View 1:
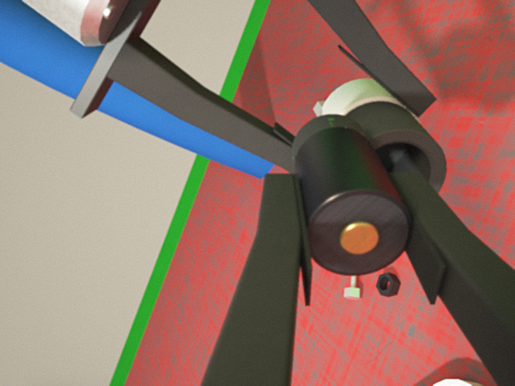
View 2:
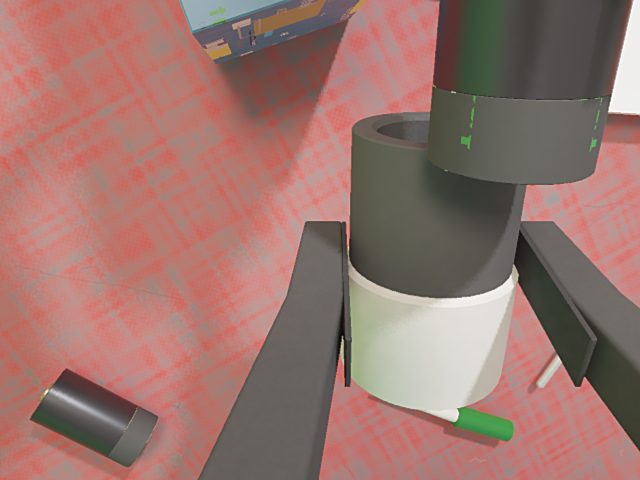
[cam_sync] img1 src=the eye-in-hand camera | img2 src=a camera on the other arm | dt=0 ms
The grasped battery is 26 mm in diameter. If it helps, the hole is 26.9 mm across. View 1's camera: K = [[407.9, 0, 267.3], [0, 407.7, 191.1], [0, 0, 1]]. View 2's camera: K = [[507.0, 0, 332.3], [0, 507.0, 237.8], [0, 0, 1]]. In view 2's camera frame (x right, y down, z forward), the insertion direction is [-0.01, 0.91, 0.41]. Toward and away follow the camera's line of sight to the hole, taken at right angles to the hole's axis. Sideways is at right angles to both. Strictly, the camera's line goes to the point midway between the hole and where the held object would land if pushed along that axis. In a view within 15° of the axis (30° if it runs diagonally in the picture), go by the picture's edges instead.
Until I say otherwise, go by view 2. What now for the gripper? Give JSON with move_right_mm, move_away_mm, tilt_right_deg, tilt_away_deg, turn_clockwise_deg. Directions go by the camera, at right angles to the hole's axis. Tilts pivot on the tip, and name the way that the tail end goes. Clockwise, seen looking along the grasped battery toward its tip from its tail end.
{"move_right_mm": -12.4, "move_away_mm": 23.9, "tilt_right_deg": 0, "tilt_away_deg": 0, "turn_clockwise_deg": 0}
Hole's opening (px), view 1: (394, 178)
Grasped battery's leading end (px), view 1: (329, 149)
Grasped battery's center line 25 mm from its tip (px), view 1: (341, 184)
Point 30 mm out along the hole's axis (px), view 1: (422, 226)
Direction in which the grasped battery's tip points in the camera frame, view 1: [-0.01, -0.51, 0.86]
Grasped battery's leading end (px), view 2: (506, 161)
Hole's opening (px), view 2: (440, 127)
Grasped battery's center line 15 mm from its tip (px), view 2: (521, 64)
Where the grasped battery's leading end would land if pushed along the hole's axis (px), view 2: (506, 162)
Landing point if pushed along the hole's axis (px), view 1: (329, 149)
